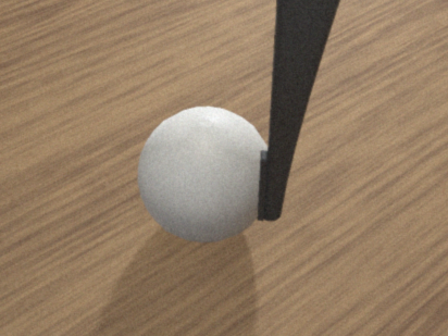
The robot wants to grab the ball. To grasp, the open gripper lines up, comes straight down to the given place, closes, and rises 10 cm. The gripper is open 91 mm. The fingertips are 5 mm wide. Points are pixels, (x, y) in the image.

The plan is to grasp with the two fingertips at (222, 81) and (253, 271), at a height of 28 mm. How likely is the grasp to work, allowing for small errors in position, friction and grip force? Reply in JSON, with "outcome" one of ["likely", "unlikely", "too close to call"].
{"outcome": "too close to call"}
